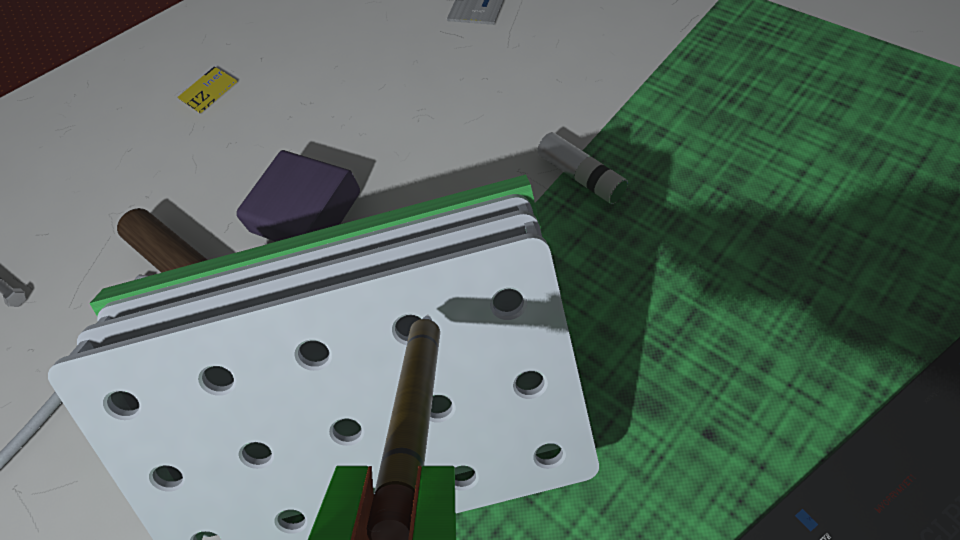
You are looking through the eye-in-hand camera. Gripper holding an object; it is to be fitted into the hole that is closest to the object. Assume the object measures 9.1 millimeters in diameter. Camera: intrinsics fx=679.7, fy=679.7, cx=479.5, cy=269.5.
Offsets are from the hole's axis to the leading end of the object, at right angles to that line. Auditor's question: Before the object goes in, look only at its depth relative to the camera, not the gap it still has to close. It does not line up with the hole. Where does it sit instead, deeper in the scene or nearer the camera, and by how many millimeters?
Nearer the camera, 8.3 mm
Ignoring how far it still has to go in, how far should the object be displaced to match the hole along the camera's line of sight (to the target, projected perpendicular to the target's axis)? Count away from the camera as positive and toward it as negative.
+8.3 mm
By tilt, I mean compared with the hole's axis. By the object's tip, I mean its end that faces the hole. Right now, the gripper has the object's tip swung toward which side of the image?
Right
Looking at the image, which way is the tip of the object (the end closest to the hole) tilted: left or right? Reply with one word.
right
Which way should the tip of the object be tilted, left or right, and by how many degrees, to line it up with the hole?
Left, 5 degrees
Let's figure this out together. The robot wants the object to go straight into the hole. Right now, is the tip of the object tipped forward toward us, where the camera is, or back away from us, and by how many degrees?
Back away from us, 5 degrees.
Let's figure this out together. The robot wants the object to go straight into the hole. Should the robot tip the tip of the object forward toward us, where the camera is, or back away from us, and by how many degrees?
Forward toward us, 5 degrees.
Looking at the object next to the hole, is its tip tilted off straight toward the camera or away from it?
Its tip is tilted off away from the camera.
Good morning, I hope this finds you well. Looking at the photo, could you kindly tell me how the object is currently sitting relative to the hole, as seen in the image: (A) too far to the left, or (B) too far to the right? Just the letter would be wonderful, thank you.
B
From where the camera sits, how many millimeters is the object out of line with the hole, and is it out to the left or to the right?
5.6 mm, to the right
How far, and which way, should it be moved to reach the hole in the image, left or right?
5.6 mm left
